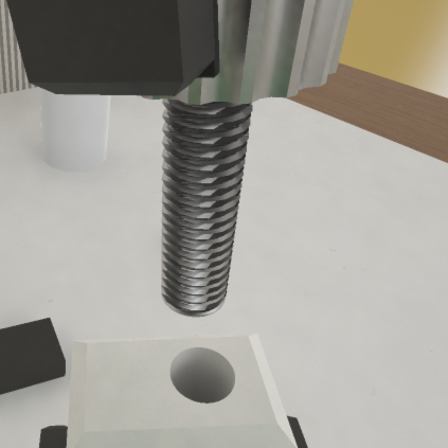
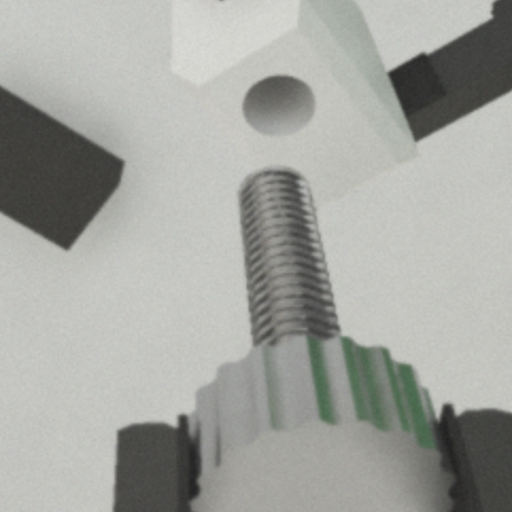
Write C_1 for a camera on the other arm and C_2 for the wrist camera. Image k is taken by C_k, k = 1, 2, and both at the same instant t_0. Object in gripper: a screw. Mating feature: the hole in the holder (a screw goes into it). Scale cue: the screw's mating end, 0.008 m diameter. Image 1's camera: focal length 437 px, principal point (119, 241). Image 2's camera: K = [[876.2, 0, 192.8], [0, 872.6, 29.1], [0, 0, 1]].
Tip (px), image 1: (193, 294)
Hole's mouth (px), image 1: (202, 373)
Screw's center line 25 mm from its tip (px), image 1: (208, 89)
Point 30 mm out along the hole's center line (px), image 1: (233, 178)
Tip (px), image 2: (274, 192)
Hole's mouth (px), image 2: (279, 106)
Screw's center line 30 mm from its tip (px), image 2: (313, 449)
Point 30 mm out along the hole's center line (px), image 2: (313, 295)
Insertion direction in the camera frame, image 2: [-0.01, -0.47, 0.88]
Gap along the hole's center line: 12 mm
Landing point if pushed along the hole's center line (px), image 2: (264, 128)
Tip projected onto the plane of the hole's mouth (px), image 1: (186, 354)
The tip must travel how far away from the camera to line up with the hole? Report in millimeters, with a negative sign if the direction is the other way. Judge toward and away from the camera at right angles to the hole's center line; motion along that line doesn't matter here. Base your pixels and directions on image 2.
-3
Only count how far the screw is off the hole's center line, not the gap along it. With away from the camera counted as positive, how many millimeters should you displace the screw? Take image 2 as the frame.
-3 mm
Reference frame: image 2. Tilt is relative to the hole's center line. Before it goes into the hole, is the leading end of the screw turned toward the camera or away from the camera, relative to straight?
toward
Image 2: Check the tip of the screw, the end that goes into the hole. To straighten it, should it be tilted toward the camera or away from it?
Away from it
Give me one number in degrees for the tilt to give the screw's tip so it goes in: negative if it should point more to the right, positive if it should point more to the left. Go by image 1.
+1.6°
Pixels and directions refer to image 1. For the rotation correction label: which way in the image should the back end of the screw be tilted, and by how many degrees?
Right, 1.6°
